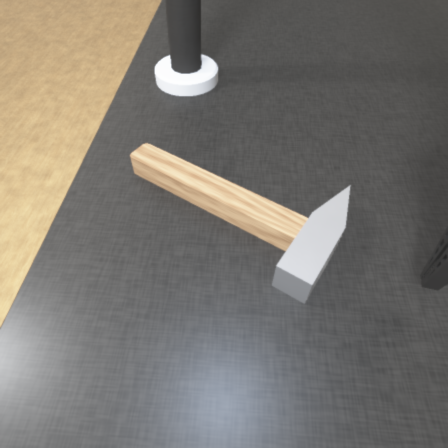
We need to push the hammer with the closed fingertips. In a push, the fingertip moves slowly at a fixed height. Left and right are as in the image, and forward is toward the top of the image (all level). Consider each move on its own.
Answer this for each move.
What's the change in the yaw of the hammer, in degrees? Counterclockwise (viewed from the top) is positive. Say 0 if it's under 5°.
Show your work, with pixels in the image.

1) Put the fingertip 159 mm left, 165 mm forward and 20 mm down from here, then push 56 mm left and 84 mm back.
Center of mass: (304, 239)
Path: (220, 159) to (161, 216)
Looking along the push, its line passes 125 mm right of the center of mass.
Pushing on the right turns it counterclockwise.
Answer: 29

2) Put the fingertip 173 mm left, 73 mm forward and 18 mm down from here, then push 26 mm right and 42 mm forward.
Center of mass: (304, 239)
Path: (205, 222) to (232, 190)
Looking along the push, its line passes 87 mm left of the center of mass.
Pushing on the left turns it clockwise.
Answer: -21

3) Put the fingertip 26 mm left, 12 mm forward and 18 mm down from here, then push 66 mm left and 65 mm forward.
Center of mass: (304, 239)
Path: (381, 281) to (291, 220)
Looking along the push, its line passes 12 mm right of the center of mass.
Pushing on the right turns it counterclockwise.
Answer: 29

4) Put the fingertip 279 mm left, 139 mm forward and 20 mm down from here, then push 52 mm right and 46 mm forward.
Center of mass: (304, 239)
Path: (106, 174) to (160, 147)
Looking along the push, its line passes 195 mm left of the center of mass.
Pushing on the left turns it clockwise.
Answer: -12

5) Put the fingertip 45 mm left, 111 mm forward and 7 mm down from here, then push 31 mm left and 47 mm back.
Center of mass: (304, 239)
Path: (337, 187) to (313, 224)
The line of the push goes through the center of mass.
The fingertip meets that side 74° from head-on, so it slides along it, and the force ends up left of the center of mass.
That turns it clockwise.
Answer: -13
